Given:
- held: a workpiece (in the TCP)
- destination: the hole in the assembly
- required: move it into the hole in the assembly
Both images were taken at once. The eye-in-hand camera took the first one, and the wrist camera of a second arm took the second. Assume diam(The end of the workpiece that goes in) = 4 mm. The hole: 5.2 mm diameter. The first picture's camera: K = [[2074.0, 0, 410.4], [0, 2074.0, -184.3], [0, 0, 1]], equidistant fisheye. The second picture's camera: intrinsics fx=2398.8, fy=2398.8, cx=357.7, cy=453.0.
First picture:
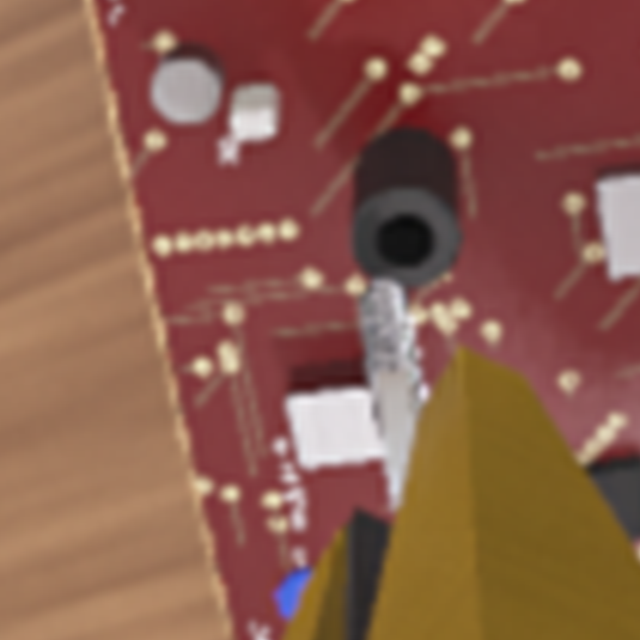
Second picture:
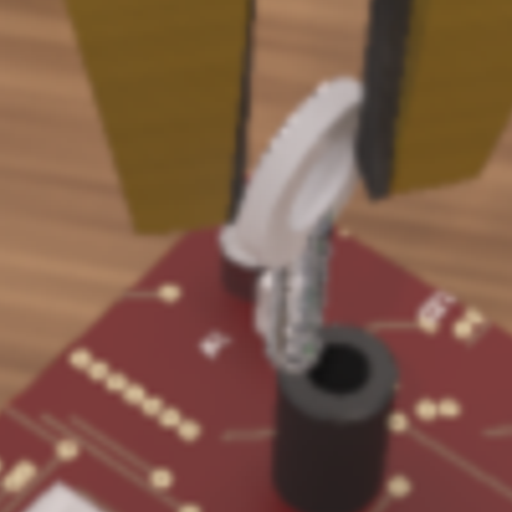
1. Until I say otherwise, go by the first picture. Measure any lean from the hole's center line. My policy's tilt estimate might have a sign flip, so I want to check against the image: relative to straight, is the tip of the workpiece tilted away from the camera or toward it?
The tip is tilted toward the camera.
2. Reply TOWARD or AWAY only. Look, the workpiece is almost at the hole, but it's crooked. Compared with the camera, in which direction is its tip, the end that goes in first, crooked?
TOWARD
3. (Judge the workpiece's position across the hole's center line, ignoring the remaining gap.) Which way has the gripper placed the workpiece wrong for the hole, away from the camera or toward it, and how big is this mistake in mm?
Away from the camera, 3.5 mm.
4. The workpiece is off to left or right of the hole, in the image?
Left
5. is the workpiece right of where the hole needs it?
no
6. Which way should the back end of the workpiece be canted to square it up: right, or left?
It should be canted left.
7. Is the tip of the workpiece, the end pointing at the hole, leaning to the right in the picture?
No
